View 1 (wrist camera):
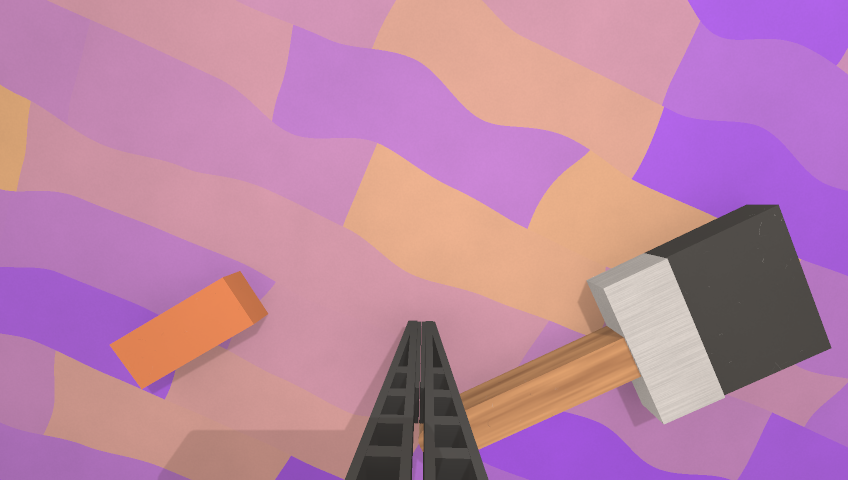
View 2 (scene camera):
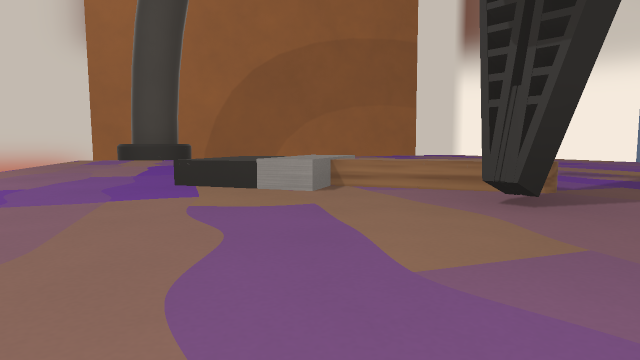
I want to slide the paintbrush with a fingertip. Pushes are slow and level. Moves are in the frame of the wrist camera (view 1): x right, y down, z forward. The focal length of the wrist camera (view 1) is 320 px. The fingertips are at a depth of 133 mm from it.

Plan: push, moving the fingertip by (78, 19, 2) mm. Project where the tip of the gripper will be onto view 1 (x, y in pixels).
(607, 382)

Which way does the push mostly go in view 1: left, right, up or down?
right

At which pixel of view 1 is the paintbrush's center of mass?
(643, 341)

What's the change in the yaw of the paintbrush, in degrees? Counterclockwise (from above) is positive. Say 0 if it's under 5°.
28

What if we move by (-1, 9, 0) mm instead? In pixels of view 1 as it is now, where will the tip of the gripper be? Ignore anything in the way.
(418, 358)

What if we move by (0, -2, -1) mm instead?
(421, 334)

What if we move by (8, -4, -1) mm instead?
(439, 328)
